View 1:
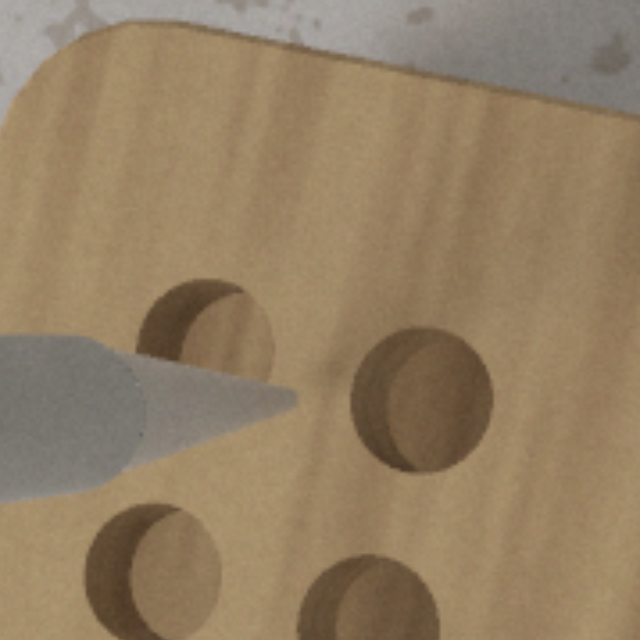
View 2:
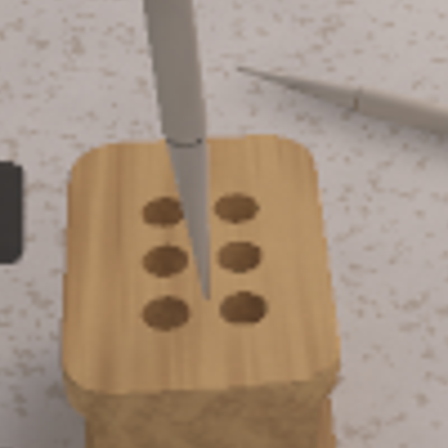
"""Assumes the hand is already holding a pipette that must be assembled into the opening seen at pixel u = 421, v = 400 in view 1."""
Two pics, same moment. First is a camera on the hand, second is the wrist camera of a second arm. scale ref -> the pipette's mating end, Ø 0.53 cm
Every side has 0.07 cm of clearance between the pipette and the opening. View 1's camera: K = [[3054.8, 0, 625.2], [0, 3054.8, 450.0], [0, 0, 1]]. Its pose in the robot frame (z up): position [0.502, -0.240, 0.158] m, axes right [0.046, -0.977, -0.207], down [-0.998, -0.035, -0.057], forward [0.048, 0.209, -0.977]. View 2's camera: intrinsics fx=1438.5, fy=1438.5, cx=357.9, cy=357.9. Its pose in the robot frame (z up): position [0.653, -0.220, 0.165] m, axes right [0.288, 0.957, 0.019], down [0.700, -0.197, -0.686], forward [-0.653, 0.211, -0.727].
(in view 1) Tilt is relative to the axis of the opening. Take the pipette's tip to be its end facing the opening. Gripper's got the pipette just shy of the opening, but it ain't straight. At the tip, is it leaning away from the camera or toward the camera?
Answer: Away
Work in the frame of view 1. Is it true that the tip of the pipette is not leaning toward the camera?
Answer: Yes
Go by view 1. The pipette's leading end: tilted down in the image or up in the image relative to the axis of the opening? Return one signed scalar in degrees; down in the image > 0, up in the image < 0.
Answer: -4.8
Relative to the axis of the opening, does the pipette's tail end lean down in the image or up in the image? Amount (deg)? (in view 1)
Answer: down, 4.8°
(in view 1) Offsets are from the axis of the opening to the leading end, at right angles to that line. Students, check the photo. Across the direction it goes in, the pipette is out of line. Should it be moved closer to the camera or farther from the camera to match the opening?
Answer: Closer
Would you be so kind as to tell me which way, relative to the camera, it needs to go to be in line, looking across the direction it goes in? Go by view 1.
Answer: Toward the camera
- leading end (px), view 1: (287, 399)
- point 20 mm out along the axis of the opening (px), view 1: (282, 363)
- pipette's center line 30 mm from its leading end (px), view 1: (43, 415)
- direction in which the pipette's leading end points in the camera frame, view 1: [0.18, -0.04, 0.98]
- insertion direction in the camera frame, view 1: [0.21, 0.06, 0.98]
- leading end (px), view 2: (207, 297)
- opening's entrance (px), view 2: (166, 313)
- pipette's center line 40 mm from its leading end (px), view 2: (173, 42)
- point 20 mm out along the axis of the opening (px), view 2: (154, 203)
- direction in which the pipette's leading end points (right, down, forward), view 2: [0.03, 0.74, 0.67]
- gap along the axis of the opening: 1.2 mm
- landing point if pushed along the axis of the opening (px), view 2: (208, 304)
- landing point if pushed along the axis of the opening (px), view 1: (296, 401)
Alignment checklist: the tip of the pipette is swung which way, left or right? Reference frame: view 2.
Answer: right
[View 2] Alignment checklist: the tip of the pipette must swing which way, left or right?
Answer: left
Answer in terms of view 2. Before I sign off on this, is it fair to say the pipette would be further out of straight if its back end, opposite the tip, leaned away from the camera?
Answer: Yes
